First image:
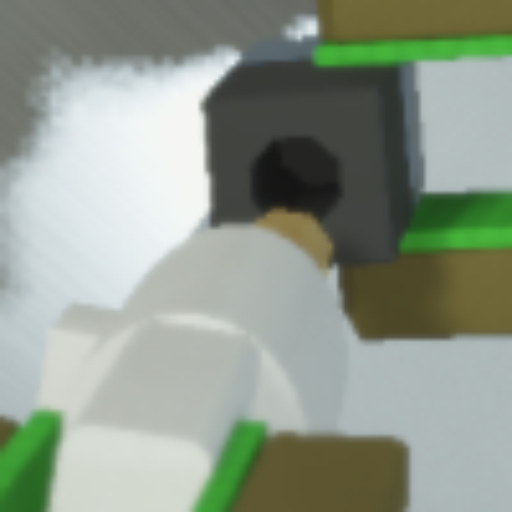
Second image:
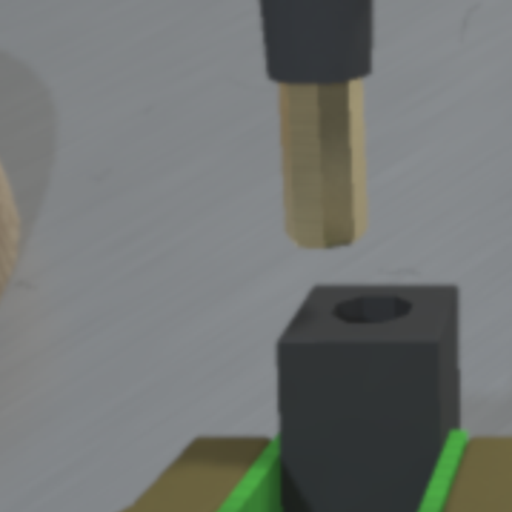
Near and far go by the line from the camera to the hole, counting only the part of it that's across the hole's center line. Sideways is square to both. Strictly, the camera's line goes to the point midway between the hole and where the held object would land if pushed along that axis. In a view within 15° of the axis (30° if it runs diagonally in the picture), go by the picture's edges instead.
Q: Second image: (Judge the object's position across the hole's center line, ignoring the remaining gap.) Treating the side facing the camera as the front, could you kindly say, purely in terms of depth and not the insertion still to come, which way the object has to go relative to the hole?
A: Toward the front

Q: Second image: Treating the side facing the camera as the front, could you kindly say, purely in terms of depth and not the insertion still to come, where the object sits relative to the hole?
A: Behind it

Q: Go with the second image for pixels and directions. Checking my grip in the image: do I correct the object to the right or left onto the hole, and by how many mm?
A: Right, 4 mm
